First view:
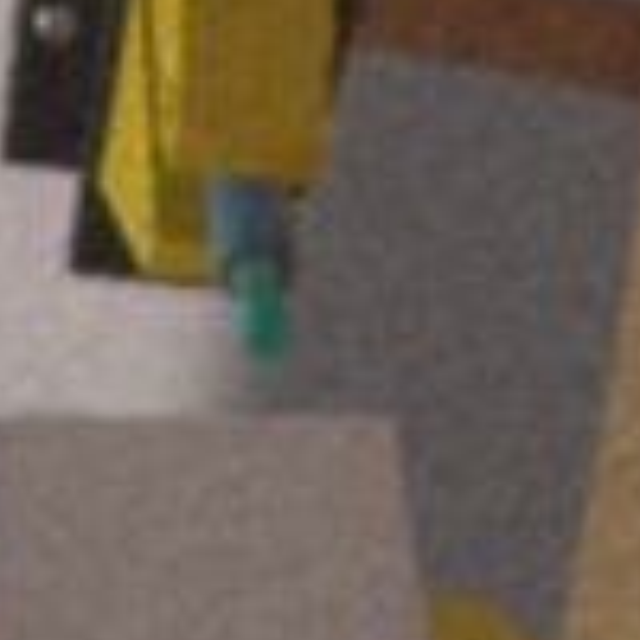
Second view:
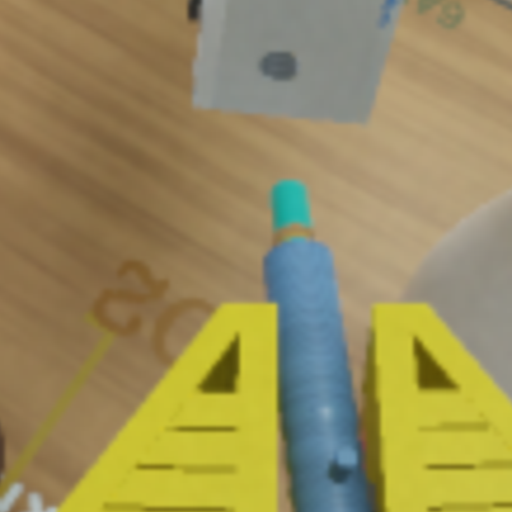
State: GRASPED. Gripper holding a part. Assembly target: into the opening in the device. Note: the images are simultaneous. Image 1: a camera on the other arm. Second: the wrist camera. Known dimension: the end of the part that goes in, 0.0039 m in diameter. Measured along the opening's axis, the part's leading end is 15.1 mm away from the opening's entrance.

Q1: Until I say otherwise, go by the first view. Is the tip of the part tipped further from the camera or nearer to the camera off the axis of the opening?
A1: Nearer

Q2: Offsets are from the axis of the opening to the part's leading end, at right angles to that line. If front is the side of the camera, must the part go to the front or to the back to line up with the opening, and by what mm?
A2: To the front, 1.7 mm.

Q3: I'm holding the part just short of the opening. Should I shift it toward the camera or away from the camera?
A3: I should shift it toward the camera.

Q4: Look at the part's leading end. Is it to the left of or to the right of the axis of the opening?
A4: Right

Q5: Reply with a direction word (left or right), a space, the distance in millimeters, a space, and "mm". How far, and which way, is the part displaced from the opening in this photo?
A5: right 2.9 mm
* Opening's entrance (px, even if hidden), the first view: [238, 476]
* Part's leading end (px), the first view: [265, 341]
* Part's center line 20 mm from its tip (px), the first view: [245, 199]
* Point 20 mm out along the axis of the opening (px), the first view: [226, 287]
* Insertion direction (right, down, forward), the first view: [0.00, 0.63, -0.78]
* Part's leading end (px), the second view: [288, 191]
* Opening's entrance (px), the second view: [279, 66]
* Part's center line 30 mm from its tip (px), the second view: [323, 456]
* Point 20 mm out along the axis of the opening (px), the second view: [279, 209]
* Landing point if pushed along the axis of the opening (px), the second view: [287, 86]
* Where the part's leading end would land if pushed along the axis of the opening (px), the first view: [278, 487]

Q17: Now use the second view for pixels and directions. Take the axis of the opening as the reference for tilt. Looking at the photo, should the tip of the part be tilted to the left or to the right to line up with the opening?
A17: To the right.

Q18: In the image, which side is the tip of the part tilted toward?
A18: Left

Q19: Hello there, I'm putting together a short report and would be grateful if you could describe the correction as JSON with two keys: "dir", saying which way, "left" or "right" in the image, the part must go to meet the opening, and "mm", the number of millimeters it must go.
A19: {"dir": "left", "mm": 0.9}

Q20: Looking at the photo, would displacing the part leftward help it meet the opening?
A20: Yes
